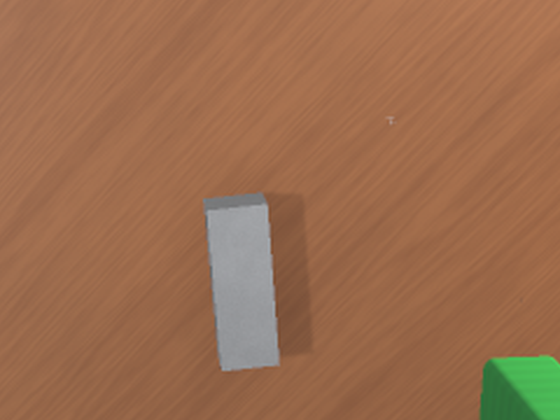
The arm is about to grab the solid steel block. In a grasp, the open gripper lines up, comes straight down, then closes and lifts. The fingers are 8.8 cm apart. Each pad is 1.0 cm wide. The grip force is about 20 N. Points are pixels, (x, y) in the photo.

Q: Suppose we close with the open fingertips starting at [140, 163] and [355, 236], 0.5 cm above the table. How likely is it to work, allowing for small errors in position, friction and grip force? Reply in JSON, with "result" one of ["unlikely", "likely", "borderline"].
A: {"result": "borderline"}
